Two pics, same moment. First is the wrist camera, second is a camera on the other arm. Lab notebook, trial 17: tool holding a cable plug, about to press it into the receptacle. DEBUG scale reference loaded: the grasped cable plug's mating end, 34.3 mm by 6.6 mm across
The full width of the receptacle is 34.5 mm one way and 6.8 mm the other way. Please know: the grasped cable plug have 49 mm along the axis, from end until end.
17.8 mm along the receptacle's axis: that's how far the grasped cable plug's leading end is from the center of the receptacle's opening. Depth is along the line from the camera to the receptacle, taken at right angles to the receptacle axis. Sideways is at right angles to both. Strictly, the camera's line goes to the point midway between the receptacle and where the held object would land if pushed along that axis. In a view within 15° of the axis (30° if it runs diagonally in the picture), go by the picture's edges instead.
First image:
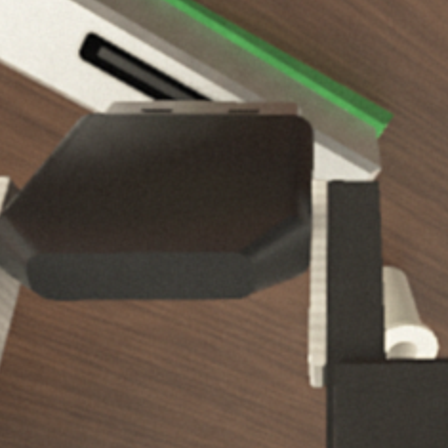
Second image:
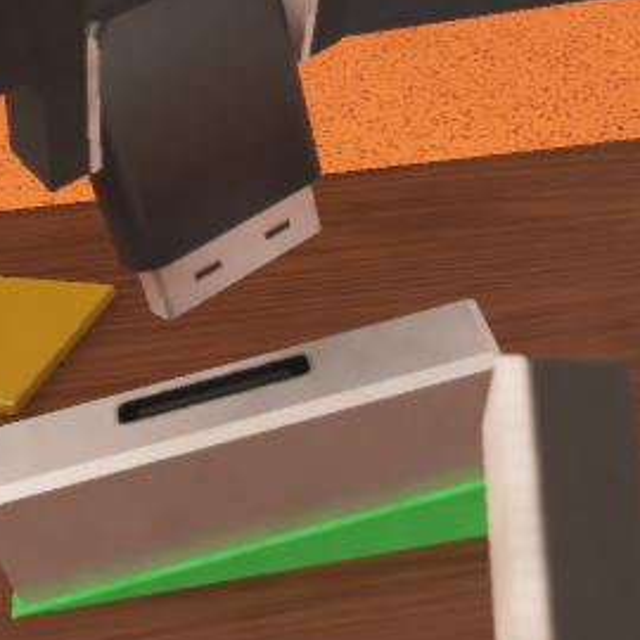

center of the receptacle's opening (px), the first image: (161, 87)
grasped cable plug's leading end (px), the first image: (206, 117)
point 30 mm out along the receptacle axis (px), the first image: (120, 148)
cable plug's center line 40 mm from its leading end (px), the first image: (158, 236)
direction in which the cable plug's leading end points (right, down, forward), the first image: [-0.04, -0.50, 0.87]
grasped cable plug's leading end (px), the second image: (238, 269)
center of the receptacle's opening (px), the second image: (213, 388)
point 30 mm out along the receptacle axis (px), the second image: (163, 240)
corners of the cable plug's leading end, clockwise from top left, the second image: (147, 310), (301, 220), (325, 229), (169, 322)
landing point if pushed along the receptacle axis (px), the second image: (264, 353)
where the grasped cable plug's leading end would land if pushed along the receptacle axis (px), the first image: (220, 85)

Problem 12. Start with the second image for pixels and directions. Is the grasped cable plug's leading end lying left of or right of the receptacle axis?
right

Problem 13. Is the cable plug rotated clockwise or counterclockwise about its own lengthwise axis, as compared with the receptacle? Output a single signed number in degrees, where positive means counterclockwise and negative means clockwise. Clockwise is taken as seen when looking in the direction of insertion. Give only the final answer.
32.0

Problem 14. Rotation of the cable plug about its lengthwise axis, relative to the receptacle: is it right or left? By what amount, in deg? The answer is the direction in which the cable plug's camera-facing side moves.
right, 32.0°

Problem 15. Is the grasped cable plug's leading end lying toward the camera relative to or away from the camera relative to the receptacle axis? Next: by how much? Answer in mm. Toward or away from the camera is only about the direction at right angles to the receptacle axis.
away, 6 mm

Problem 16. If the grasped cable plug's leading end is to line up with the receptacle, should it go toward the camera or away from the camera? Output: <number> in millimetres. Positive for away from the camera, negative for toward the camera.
-6
